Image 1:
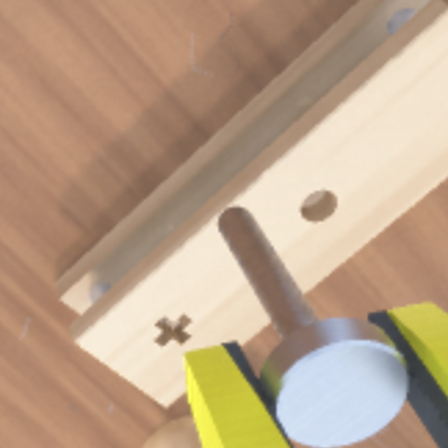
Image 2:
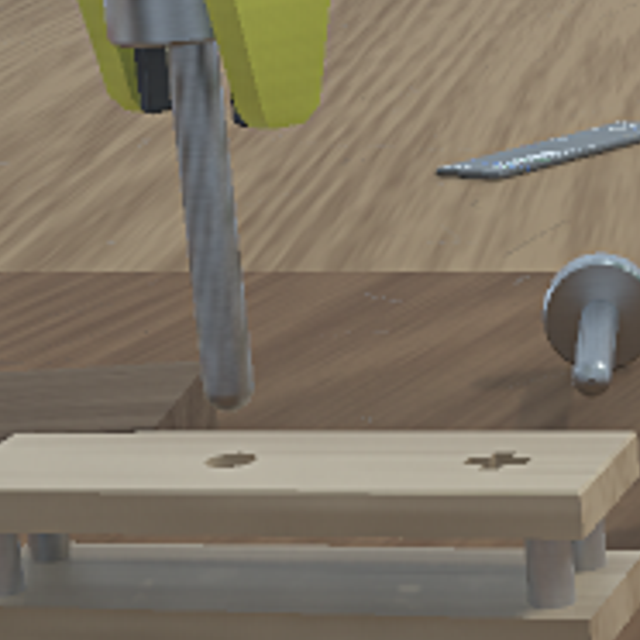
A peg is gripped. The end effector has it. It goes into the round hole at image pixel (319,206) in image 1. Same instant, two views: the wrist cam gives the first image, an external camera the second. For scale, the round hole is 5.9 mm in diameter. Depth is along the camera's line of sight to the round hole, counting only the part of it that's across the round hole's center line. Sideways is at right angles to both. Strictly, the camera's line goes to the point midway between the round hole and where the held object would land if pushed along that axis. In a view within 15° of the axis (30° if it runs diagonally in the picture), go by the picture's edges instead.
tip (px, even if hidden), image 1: (230,215)
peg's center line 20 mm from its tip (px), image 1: (274,287)
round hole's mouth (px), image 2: (230,460)
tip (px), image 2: (231,410)
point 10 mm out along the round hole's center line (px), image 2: (221,373)
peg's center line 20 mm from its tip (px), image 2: (210,221)
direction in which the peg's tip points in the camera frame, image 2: [0.10, 0.96, 0.25]
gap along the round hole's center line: 10.2 mm
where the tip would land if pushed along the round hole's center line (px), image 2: (241,504)
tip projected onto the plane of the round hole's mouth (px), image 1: (211,182)

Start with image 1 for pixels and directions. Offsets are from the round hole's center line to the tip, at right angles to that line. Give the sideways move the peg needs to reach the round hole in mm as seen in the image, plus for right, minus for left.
+11.4 mm

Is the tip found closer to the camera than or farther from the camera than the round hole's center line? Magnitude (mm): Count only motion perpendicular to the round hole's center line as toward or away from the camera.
14.8 mm closer

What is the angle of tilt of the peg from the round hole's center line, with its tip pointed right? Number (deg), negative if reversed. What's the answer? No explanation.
0
